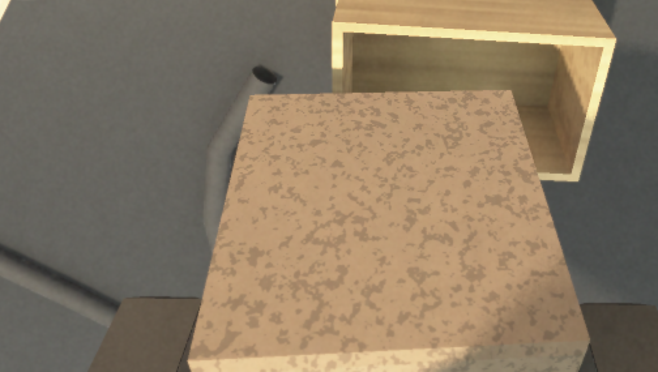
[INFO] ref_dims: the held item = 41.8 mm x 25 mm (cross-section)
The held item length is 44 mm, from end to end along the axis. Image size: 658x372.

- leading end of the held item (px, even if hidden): (382, 144)
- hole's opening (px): (465, 108)
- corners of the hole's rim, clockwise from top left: (342, 31), (603, 47), (571, 174), (341, 162)
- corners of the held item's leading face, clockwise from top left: (258, 95), (503, 90), (488, 186), (273, 193)
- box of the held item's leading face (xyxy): [258, 90, 503, 193]
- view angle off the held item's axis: 44°
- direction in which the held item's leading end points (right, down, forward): [-0.07, -0.59, 0.81]
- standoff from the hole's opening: 8.9 mm
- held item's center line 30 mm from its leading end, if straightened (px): (373, 286)
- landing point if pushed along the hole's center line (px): (384, 115)
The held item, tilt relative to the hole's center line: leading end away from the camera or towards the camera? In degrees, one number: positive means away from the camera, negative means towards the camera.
-7
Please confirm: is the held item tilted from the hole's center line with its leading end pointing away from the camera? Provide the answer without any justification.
no
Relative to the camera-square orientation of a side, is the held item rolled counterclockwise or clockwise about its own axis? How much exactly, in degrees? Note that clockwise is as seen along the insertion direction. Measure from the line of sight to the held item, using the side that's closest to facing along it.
clockwise, 2°
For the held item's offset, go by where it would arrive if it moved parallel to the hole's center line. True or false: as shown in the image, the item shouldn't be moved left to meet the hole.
True
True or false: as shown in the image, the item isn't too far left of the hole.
False
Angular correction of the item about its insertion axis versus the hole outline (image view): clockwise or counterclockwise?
clockwise
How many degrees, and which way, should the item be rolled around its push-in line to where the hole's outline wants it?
2° clockwise.
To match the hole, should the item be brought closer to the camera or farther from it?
Closer
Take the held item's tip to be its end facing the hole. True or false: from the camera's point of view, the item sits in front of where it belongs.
False
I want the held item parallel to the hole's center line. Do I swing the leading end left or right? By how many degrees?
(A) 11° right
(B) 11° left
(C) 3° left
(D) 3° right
D
